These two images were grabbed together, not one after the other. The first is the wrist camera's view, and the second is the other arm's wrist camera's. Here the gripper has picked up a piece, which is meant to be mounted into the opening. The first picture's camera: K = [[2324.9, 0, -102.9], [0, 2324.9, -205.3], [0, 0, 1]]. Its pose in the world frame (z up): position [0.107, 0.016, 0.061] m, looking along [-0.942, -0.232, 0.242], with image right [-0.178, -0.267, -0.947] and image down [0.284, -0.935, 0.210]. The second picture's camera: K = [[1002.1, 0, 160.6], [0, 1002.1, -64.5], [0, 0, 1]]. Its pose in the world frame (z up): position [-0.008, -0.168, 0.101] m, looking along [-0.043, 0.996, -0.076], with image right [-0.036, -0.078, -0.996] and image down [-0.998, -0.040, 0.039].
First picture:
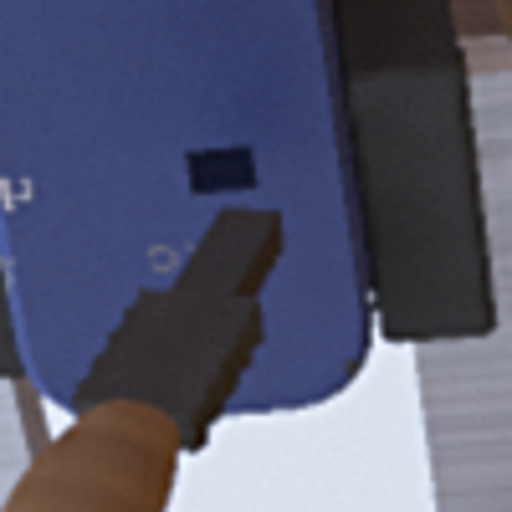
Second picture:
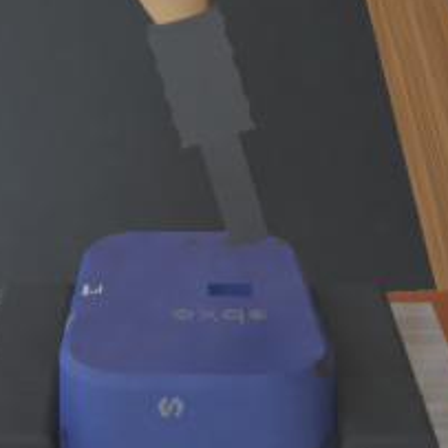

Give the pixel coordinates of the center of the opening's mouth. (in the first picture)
(221, 170)
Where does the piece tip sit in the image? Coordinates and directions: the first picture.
(253, 226)
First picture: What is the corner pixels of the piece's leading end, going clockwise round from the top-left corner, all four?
(222, 205), (281, 209), (285, 247), (226, 242)
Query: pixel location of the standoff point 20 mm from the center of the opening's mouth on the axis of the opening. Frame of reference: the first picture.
(217, 300)
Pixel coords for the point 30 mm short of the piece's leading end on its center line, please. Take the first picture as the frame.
(112, 463)
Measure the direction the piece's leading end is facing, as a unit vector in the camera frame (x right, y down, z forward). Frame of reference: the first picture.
[0.42, -0.32, 0.85]
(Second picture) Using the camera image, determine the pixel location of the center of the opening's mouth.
(230, 289)
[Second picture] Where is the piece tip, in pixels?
(250, 238)
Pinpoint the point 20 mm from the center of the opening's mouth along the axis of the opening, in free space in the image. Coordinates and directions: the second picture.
(230, 115)
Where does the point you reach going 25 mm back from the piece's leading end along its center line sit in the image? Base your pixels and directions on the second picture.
(185, 25)
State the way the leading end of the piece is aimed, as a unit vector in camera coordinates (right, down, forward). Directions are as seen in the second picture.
[0.29, 0.95, 0.06]
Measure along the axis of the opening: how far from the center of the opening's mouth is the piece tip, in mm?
6.5 mm
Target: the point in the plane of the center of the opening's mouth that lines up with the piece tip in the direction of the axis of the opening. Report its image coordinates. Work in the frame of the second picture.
(250, 295)
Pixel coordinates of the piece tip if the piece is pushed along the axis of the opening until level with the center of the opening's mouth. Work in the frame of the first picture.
(253, 186)
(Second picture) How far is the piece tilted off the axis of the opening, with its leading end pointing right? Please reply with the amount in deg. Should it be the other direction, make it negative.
16.7
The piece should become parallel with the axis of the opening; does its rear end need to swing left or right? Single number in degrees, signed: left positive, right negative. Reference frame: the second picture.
-16.7
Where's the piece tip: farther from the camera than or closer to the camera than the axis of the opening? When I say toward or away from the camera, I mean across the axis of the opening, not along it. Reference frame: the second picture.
Closer
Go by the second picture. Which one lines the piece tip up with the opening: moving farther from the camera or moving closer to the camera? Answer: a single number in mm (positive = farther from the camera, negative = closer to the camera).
1.4
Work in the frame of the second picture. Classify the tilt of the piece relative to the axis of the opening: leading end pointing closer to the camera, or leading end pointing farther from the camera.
Farther
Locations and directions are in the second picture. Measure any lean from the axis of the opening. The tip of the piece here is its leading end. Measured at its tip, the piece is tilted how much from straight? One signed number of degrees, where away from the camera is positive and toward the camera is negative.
+2.4°
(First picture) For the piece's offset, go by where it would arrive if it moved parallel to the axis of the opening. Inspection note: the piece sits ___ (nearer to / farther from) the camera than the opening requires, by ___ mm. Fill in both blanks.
Farther from, 1.2 mm
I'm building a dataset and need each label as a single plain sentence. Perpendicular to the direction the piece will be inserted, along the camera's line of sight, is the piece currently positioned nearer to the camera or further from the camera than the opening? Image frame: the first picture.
It is positioned further from the camera.
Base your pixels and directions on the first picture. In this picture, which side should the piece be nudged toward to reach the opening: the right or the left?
It should be nudged toward the left.
